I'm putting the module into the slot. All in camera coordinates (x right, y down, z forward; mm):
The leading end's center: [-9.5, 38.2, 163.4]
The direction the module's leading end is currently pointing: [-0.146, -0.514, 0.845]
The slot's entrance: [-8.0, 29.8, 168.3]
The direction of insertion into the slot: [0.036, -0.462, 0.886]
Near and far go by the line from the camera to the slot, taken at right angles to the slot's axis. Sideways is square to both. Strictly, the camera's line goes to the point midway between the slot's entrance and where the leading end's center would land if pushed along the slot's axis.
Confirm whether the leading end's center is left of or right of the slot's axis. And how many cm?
0.05 cm left
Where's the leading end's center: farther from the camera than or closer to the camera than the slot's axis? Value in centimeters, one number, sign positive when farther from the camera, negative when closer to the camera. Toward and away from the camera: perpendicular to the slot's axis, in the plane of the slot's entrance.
+0.53
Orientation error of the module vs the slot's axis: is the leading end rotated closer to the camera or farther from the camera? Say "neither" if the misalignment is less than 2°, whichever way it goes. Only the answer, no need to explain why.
Closer
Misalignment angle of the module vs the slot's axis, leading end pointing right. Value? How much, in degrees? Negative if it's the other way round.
-11
